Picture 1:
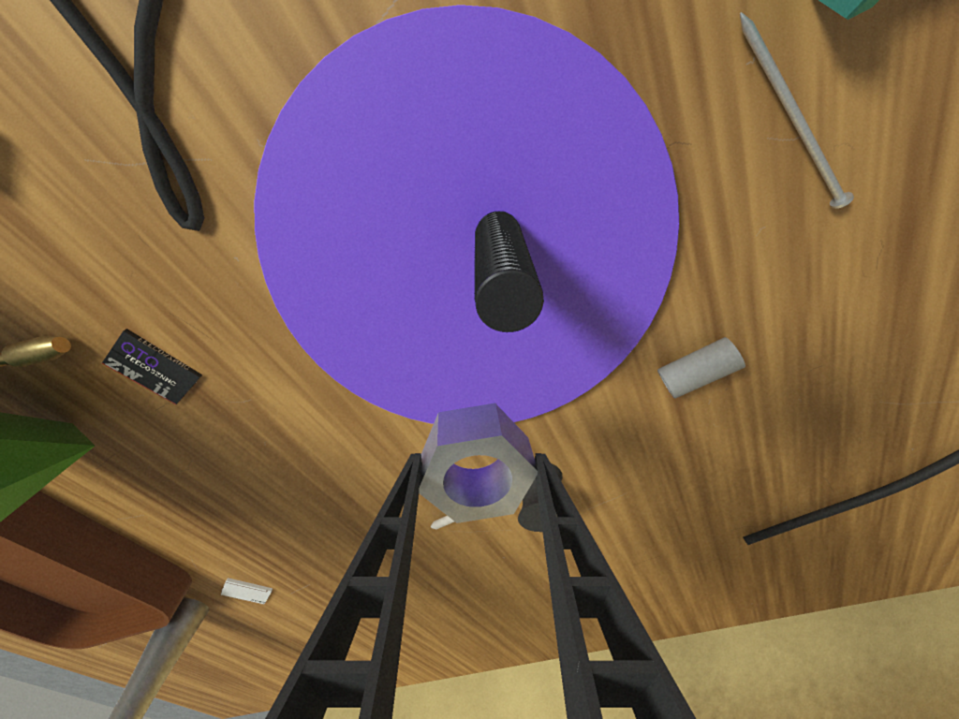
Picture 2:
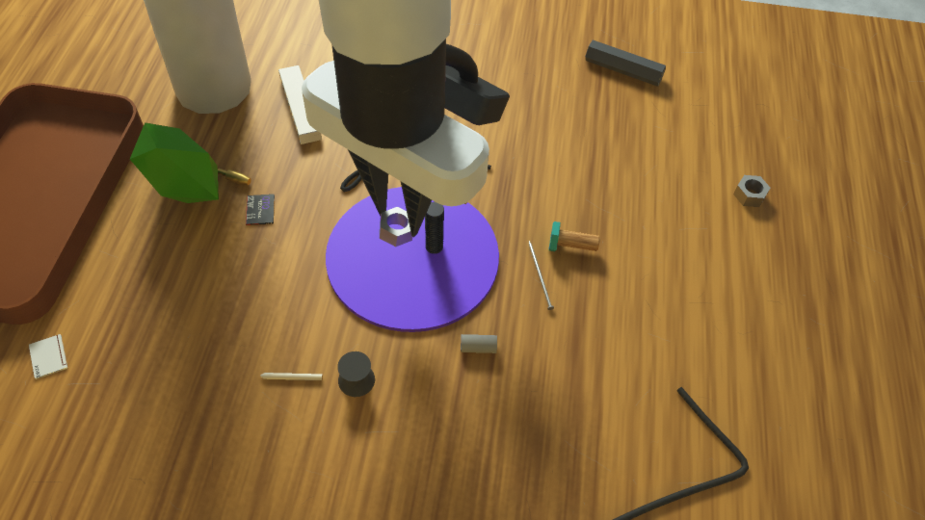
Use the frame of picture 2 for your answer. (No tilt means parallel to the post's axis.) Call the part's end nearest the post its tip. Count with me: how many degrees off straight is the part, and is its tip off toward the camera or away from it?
3.5 degrees, toward the camera.

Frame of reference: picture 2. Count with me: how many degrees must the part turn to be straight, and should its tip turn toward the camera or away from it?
3.5 degrees, away from the camera.

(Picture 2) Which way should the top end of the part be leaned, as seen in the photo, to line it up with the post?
Left

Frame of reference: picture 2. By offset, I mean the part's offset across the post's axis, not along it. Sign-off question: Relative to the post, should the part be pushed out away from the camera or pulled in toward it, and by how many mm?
Out away from the camera, 26 mm

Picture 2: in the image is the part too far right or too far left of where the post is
too far left

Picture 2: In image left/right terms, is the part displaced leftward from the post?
Yes

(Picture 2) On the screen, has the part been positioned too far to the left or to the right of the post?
It has been positioned too far to the left.
